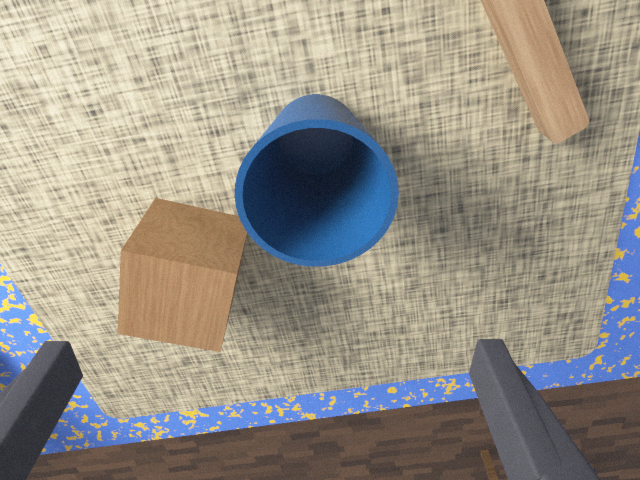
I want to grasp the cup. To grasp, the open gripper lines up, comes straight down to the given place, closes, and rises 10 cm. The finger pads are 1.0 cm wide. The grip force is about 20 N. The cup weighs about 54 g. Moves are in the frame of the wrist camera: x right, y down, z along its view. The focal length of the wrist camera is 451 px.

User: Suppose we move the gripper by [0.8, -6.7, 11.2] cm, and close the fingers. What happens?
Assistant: It's held firmly, and lifts cleanly.

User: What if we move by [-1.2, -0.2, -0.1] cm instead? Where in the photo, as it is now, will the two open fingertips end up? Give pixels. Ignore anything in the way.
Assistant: [26, 352] and [426, 350]

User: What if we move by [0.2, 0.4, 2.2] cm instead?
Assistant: [122, 353] and [453, 352]

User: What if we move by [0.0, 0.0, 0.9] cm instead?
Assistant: [95, 349] and [460, 347]

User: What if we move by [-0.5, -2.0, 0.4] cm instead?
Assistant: [68, 277] and [448, 276]

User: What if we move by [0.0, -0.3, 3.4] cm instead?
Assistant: [133, 323] and [437, 321]

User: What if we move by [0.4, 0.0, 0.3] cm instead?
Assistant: [101, 355] and [484, 353]
